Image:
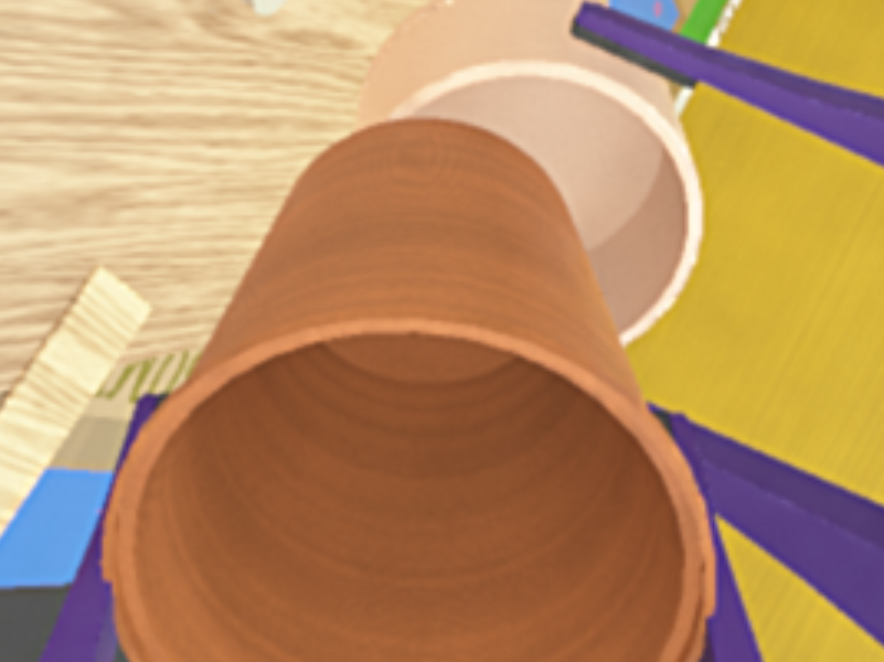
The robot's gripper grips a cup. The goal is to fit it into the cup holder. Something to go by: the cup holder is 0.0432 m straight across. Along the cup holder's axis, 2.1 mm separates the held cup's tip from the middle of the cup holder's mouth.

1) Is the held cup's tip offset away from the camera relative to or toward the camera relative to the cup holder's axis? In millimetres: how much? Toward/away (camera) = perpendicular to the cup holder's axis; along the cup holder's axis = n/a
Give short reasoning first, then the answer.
Tip at (425, 255), cup holder at (521, 225)
Gap along the axis ≈ 2.1 mm
Pushed straight in, it lands at (425, 247)
Its miss has a component of 20.5 px away from the camera
Scale that way ≈ 6.66 px/mm
Offset = 20.5 / 6.66 = 3.1 mm
Answer: away, 3.1 mm
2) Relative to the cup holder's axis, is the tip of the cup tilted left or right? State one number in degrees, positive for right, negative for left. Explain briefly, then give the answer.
Tip at (425, 255)
50 mm back along its center line: (410, 499)
If it were straight, that would be at (416, 514)
The difference has a component of 5.9 px left
At about 10.01 px/mm, that's 5.9 / 10.01 = 0.6 mm
Its tail end leans asin(0.6 / 50) = 1° that way, so its tip points right
Answer: 1
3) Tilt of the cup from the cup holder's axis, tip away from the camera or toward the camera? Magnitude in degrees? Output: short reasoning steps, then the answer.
Tip at (425, 255)
50 mm back along its center line: (410, 499)
If it were straight, that would be at (416, 514)
The difference has a component of 14.1 px toward the camera
At about 8.07 px/mm, that's 14.1 / 8.07 = 1.7 mm
Its tail end leans asin(1.7 / 50) = 2° that way, so its tip points away from the camera
Answer: away, 2 degrees
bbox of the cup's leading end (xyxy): [275, 117, 577, 385]
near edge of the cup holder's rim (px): (520, 74)
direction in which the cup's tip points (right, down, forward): [0.06, -0.35, 0.93]
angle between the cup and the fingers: 11 degrees
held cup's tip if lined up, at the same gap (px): (522, 233)
